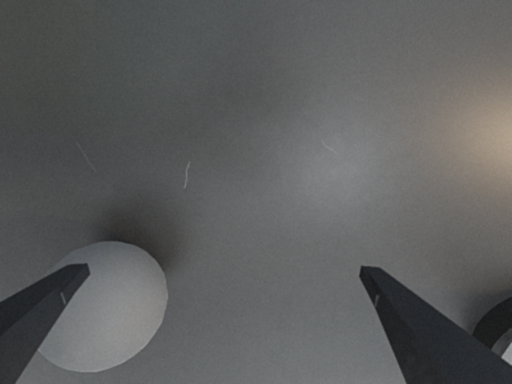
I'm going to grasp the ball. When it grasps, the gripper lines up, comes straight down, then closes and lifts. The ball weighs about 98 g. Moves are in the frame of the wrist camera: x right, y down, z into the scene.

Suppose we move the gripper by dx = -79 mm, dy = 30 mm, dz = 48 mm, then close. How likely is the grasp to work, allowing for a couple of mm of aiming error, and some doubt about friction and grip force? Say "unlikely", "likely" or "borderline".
likely
